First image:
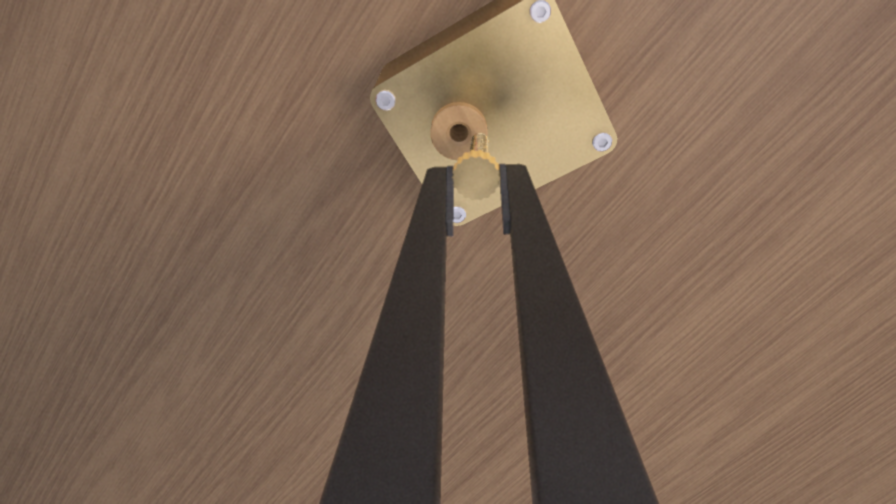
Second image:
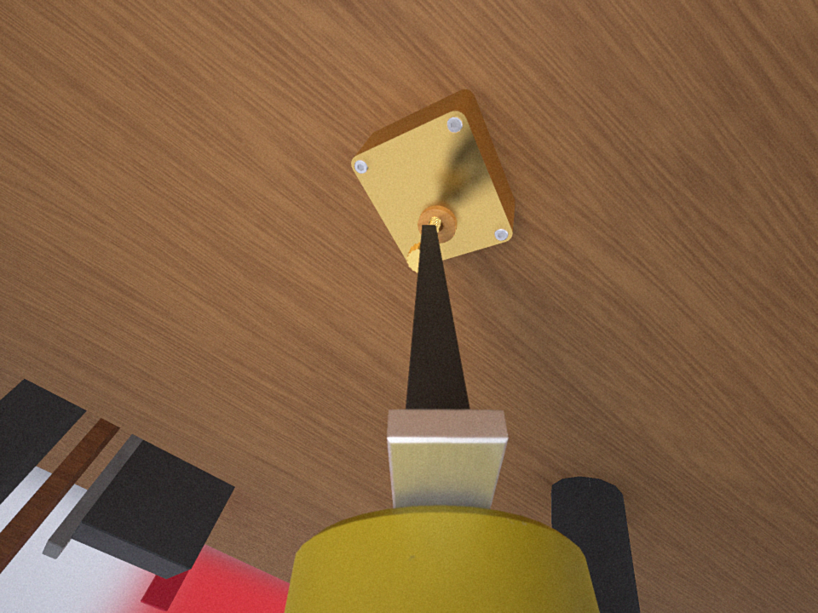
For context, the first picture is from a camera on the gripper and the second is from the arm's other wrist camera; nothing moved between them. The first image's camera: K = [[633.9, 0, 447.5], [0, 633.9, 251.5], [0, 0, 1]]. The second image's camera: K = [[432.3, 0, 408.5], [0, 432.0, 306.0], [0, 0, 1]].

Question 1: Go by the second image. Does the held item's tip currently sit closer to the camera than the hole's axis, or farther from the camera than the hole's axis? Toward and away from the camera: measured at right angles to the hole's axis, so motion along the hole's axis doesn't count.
Closer

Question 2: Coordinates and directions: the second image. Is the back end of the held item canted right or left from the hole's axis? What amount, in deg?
Can't tell exactly from this view: somewhere between 27° left and 5° right. I'd look again from closer, or from another side.

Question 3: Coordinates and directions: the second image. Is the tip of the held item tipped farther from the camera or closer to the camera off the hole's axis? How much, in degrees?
Hard to tell from this view: somewhere between 26° closer and 5° farther. I'd look again from closer, or from another side.
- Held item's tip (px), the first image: (479, 140)
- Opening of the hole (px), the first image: (458, 134)
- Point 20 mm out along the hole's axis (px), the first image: (458, 154)
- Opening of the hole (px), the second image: (436, 227)
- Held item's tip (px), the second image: (435, 221)
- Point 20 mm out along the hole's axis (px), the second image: (429, 248)
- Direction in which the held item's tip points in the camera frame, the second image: [0.22, -0.69, 0.69]
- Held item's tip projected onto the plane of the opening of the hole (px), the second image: (437, 214)
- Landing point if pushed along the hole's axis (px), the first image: (479, 134)
